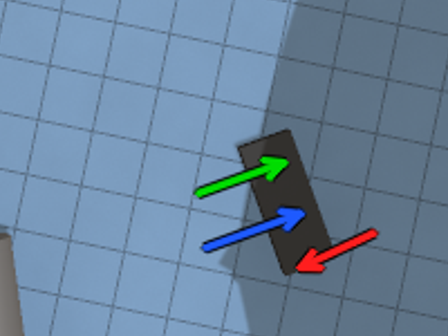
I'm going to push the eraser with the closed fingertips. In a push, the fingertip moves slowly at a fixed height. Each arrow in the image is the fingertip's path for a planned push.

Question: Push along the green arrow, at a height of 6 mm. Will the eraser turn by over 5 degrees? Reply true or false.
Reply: true
